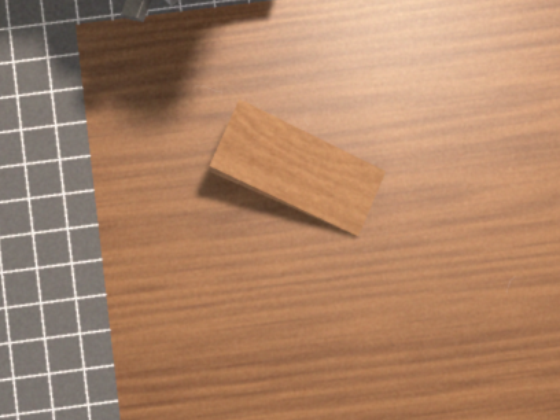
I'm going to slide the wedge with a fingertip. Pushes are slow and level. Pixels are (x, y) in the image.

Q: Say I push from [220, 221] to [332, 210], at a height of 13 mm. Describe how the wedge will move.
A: It slides, and turns counterclockwise by about 10° (seen from above).
